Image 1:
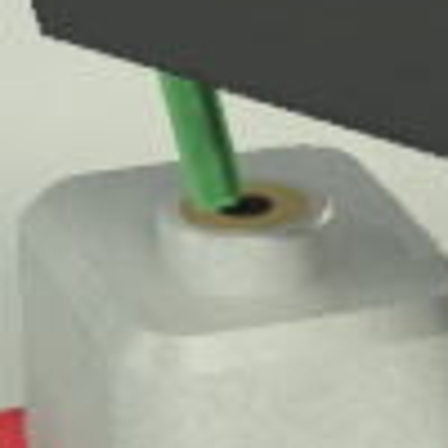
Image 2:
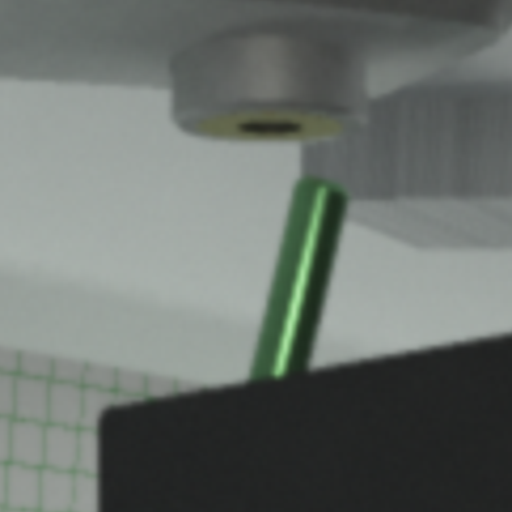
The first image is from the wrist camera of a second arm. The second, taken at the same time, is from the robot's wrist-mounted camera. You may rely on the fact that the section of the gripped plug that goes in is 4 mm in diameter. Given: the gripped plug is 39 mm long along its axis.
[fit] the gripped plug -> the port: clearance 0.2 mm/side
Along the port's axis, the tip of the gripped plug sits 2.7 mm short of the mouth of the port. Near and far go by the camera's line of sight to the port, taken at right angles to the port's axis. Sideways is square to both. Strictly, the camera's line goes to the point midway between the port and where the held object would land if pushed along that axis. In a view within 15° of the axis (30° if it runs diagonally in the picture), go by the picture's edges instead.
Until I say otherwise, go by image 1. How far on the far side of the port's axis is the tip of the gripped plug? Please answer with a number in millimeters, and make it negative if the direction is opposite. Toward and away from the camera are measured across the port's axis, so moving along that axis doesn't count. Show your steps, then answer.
Image 1: tip at (220, 203), port at (244, 206)
Image 2: tip at (324, 180), port at (270, 126)
Let g be the gap along the axis, d the offset away from image 1's camera, and s the offset to the right in image 1
s ≈ -1.7 mm
In image 1 it looks 0.2 mm out along the axis: 0.93 g + 0.37 d = 0.2
In image 2 it looks 3.7 mm across the axis (right is positive): -0.78 d + 0.62 s = 3.7
Solving: g = 2.6 mm, d = -6.1 mm
=> -6.1
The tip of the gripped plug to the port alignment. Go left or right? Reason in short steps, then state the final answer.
Tip at (220, 203), port at (244, 206)
Gap along the axis ≈ 2.7 mm
Pushed straight in, it lands at (221, 238)
Its miss has a component of 23.4 px left
Scale that way ≈ 13.6 px/mm
Offset = 23.4 / 13.6 = 1.7 mm
=> Right
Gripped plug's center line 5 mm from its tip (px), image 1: (203, 138)
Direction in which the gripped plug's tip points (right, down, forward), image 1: [0.25, 0.96, 0.11]
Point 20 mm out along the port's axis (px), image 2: (273, 434)
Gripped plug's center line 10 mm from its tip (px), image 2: (290, 323)
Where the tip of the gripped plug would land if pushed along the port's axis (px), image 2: (323, 141)
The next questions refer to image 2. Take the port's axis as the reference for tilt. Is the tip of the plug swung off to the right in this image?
Yes.
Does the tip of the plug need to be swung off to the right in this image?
No.
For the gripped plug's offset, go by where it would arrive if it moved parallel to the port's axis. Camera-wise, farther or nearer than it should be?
Farther
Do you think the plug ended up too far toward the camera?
No
